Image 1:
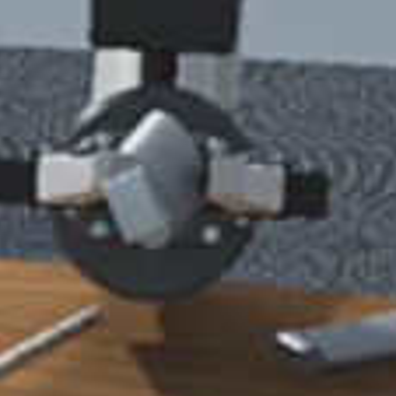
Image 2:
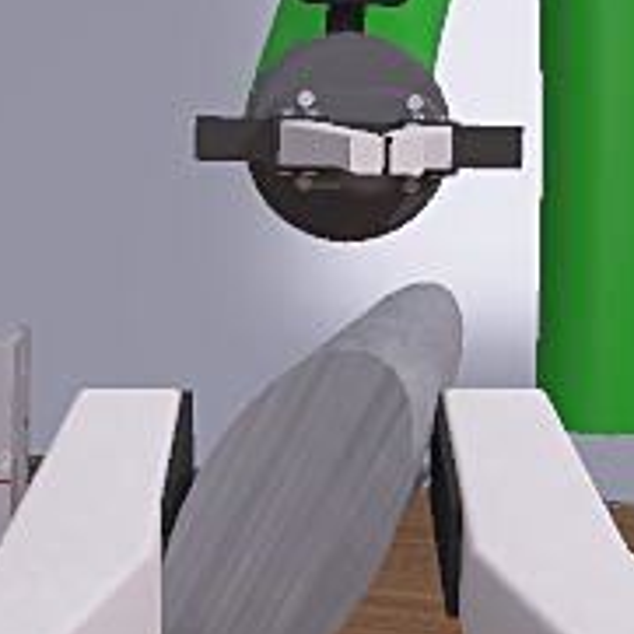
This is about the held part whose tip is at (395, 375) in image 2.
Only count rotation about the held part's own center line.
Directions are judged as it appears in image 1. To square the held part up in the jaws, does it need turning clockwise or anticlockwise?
Clockwise

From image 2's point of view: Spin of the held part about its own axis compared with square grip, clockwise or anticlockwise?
Clockwise

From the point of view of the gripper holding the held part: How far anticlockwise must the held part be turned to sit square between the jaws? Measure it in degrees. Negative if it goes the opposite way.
+27.9

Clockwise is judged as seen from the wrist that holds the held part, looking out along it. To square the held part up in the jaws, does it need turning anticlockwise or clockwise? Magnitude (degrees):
Anticlockwise, 27.9 degrees
